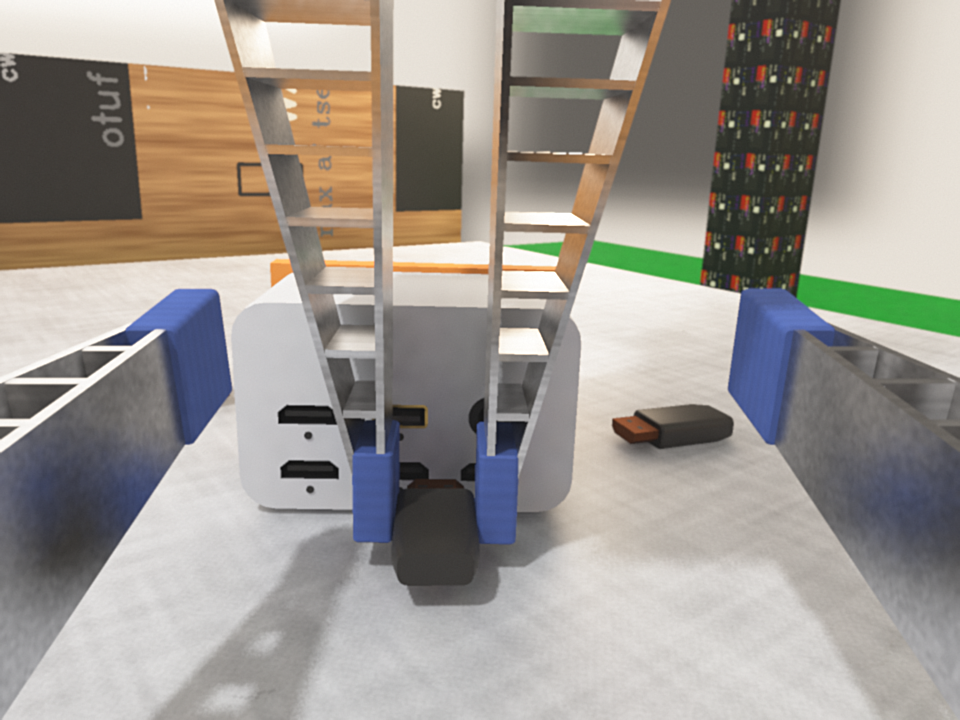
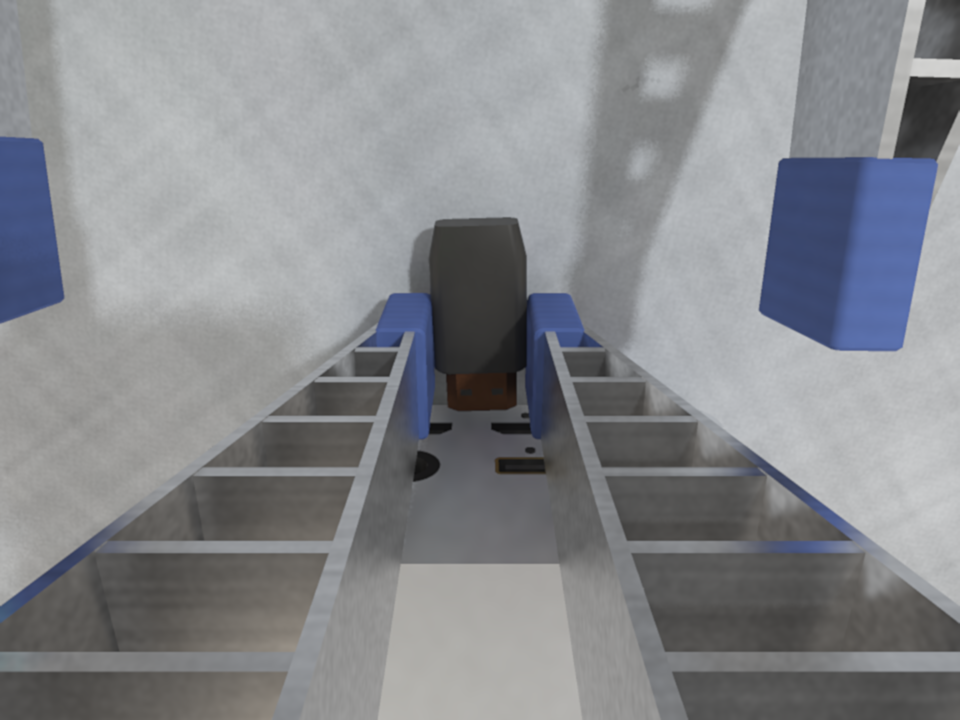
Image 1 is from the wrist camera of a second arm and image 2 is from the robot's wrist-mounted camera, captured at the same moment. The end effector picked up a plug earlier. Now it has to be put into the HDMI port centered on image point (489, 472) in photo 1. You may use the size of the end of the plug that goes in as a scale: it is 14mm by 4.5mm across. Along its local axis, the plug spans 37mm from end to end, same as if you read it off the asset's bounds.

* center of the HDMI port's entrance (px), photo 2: [415, 428]
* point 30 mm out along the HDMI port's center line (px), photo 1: [495, 532]
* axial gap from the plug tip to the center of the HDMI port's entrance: 4 mm
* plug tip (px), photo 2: [482, 406]
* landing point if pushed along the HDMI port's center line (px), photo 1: [436, 480]
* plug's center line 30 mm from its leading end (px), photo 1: [435, 550]
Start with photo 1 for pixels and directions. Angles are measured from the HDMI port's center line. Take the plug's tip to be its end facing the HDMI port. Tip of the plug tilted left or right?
Left
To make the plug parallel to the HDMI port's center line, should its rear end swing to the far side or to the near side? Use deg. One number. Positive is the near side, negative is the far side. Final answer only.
0
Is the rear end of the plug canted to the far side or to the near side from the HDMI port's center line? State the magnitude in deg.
0 degrees
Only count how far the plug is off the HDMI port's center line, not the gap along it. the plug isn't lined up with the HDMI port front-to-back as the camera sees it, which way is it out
back, away from the camera
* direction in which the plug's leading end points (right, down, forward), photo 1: [-0.06, -0.28, 0.96]
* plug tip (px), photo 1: [435, 487]
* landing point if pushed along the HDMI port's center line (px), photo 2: [482, 422]
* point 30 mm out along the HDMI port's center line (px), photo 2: [410, 283]
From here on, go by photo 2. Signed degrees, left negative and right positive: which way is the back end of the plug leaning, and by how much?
-2°
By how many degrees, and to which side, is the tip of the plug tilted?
2° to the right
